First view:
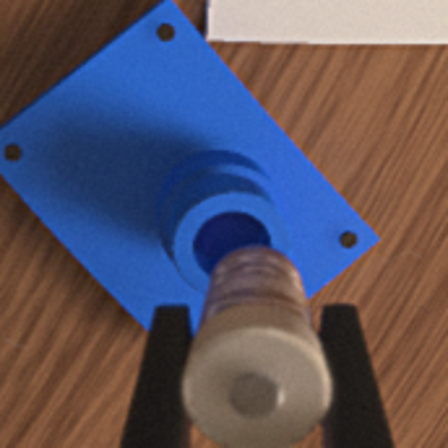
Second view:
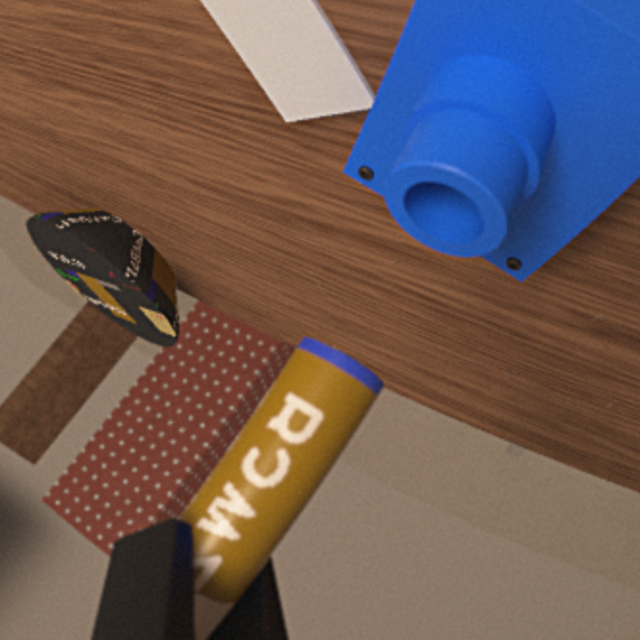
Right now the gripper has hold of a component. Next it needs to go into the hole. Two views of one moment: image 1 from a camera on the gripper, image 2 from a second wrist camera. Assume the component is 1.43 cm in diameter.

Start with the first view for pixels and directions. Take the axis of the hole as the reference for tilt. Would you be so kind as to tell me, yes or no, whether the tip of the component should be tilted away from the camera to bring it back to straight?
No
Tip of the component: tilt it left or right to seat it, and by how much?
Left by 5°
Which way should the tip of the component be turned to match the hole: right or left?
Left
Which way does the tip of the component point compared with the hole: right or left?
Right
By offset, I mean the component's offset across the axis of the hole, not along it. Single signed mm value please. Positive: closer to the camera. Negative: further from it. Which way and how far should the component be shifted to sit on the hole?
-3
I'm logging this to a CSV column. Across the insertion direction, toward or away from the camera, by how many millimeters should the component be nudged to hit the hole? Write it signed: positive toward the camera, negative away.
-3
